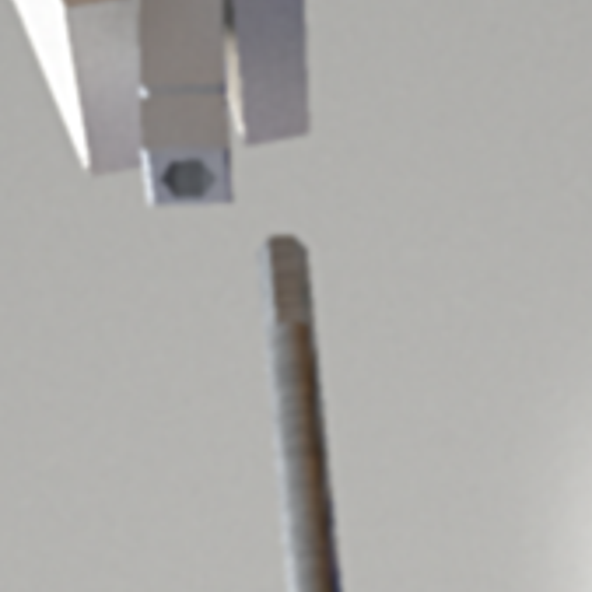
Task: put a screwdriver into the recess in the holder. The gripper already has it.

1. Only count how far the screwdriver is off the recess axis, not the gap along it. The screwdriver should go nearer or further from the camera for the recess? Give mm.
Further, 2.6 mm.
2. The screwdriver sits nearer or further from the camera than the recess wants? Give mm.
Nearer, 2.6 mm.
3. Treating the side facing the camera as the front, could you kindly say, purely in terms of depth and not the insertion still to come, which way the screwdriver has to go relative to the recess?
Toward the back
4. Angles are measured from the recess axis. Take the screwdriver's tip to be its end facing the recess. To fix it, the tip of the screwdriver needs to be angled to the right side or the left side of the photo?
It needs to be angled to the right side.
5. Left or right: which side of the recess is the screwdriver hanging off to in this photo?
right
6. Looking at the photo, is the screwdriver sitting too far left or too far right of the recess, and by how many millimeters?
Too far right, 8.0 mm
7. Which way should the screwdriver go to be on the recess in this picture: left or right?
left
